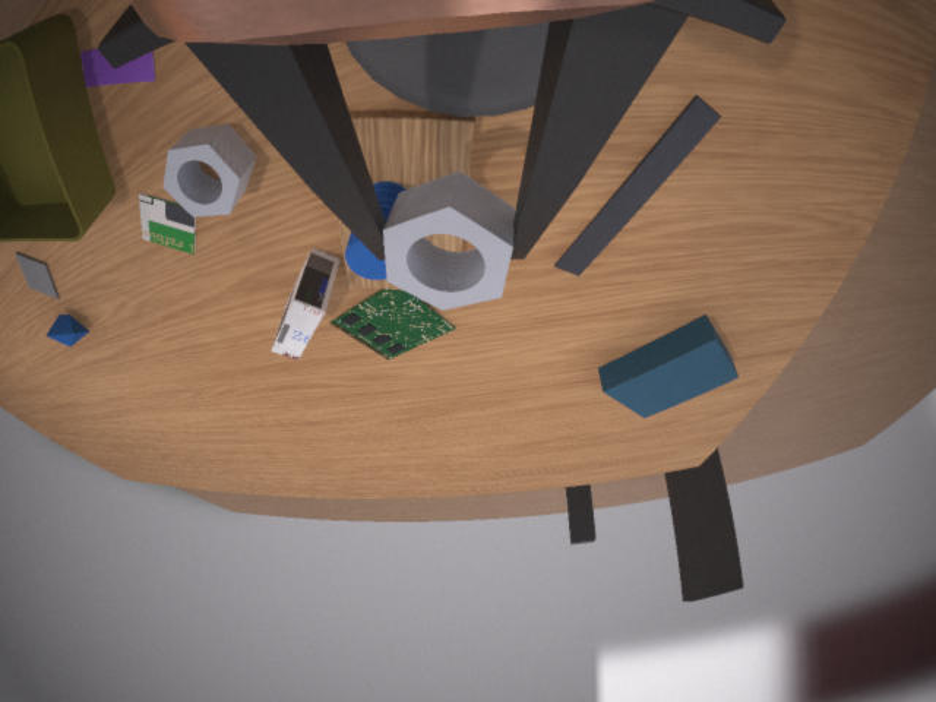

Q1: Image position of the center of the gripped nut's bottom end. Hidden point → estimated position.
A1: (454, 225)
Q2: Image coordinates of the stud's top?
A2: (373, 260)
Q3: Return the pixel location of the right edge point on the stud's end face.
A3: (401, 264)
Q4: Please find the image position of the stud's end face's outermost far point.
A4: (373, 280)
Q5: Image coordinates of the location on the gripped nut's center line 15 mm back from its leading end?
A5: (448, 253)
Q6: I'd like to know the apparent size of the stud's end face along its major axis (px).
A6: 55 px
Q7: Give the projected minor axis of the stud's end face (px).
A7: 40 px
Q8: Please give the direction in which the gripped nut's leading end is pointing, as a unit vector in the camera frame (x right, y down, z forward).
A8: [0.11, -0.82, 0.57]
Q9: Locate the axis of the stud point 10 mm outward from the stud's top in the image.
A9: (369, 279)
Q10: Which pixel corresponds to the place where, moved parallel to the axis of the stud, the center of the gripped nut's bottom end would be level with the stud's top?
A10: (454, 220)
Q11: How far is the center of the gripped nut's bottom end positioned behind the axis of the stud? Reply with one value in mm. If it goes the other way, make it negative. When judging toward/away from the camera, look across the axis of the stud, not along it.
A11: -24
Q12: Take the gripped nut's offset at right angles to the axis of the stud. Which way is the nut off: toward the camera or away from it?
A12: Toward the camera, 24 mm.
